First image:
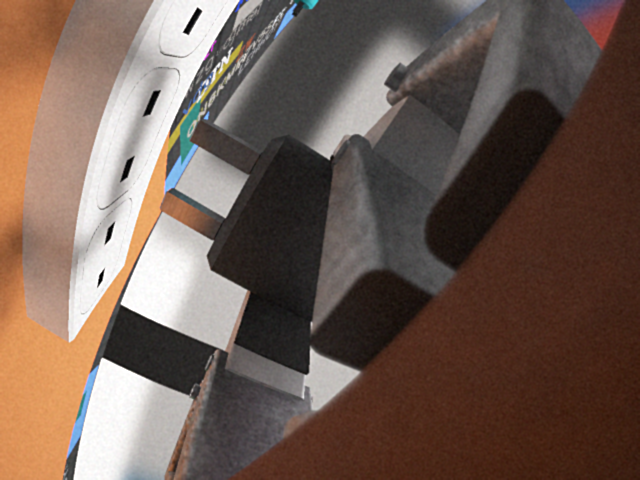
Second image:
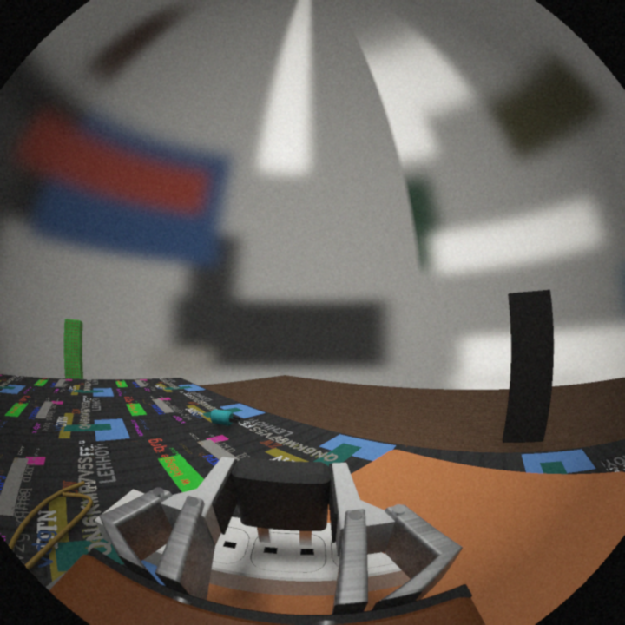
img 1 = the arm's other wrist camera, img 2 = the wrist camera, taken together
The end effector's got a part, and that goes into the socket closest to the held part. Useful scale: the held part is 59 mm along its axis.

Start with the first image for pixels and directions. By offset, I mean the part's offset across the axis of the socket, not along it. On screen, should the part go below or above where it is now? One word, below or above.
above
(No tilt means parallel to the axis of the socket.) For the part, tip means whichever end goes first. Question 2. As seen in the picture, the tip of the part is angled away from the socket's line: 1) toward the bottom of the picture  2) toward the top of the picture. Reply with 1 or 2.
2
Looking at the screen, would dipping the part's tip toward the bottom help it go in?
Yes
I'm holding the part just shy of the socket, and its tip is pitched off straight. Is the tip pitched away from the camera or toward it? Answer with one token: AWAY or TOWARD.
AWAY
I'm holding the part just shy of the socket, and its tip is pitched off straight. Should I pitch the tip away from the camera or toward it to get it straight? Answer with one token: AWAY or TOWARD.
TOWARD
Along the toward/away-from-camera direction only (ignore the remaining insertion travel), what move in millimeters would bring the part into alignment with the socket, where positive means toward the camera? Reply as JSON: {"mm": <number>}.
{"mm": -5.9}
